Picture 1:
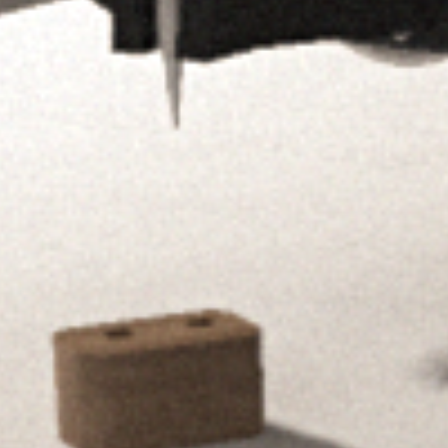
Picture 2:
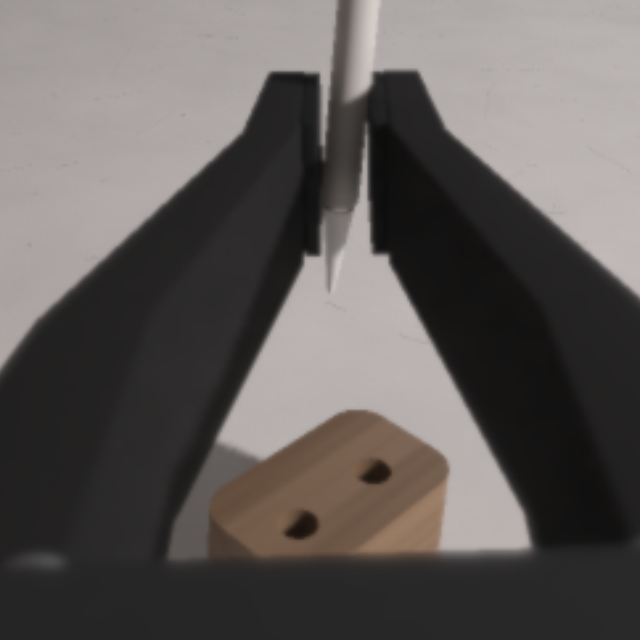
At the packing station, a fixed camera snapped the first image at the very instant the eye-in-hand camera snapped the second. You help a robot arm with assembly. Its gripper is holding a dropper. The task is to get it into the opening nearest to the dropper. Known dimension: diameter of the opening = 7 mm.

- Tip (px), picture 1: [175, 129]
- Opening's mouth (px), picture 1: [201, 322]
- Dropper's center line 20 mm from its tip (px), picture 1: [172, 33]
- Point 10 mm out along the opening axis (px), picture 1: [199, 278]
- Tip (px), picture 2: [330, 291]
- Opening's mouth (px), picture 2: [298, 523]
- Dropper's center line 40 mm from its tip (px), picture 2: [352, 59]
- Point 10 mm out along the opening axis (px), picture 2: [301, 475]
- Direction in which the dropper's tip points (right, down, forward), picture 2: [-0.10, 0.92, 0.37]
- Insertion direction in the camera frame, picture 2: [-0.08, 0.94, 0.33]
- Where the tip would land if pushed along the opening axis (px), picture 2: [314, 508]
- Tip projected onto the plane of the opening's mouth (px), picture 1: [183, 326]
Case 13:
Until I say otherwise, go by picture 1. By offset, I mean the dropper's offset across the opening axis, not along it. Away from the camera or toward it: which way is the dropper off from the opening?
toward
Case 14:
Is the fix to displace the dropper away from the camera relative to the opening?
Yes
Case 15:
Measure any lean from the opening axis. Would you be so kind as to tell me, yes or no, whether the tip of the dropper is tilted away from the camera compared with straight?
No
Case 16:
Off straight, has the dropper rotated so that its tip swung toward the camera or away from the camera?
Toward the camera
